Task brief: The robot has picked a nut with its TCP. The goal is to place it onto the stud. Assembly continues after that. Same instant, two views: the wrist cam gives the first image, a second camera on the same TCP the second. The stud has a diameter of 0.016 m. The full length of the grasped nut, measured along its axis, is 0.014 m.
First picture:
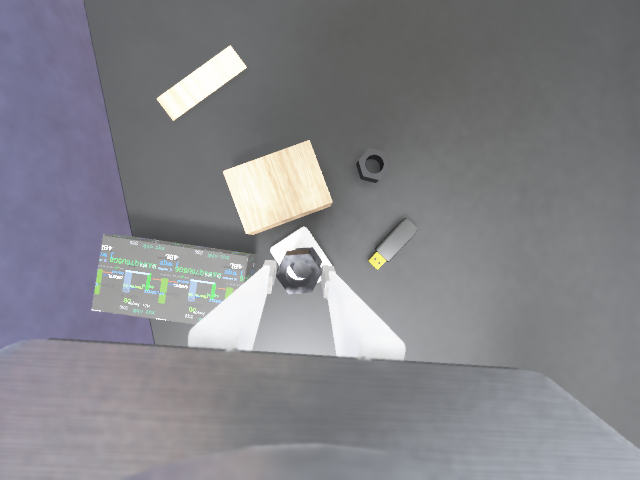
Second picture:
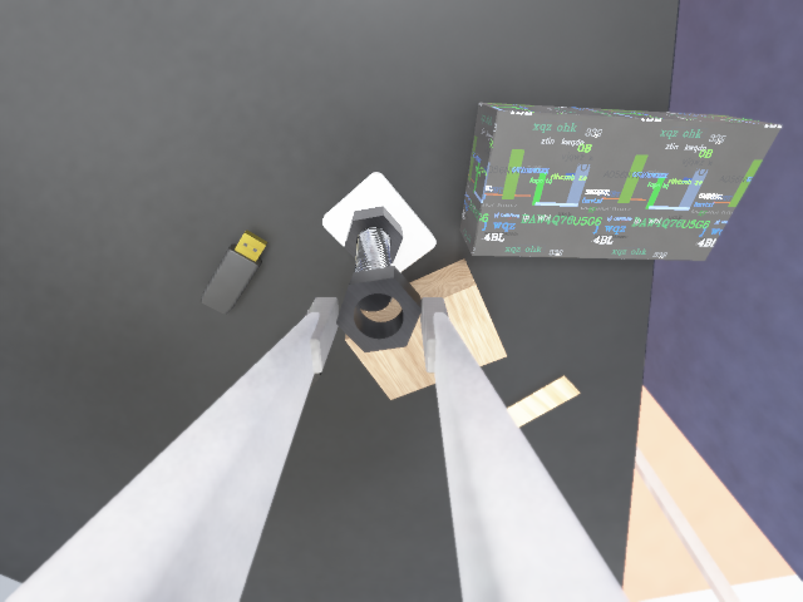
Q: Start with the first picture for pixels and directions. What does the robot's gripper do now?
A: Swing the nut's tail end 12 degrees toward the top of the picture, pivoting on its leading end. Shift the nut 3.2 mm to the right. Then push it straight on.
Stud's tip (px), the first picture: (303,267)
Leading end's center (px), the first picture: (299,268)
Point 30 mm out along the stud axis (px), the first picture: (302,272)
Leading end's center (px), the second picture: (380,301)
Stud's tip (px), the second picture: (372,296)
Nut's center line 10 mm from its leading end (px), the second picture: (379,312)
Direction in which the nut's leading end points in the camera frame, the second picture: [0.00, -0.38, 0.93]
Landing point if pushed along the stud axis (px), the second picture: (380,295)
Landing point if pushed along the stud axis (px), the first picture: (299,267)

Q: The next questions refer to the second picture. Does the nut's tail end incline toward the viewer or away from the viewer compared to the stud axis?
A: Toward
